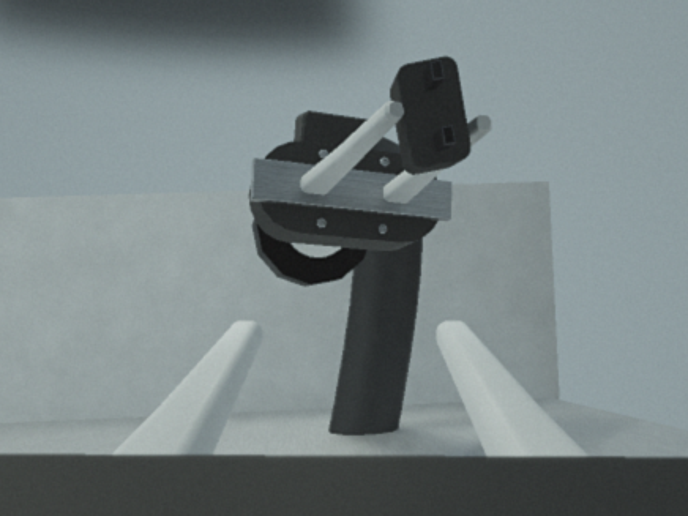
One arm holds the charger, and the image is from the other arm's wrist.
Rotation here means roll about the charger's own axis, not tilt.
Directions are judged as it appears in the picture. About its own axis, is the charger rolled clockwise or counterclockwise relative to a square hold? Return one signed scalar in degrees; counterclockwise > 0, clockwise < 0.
16

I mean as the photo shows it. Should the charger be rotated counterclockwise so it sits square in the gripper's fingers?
no

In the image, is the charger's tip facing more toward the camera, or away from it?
toward

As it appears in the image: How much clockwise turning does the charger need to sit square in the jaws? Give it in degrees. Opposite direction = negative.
16
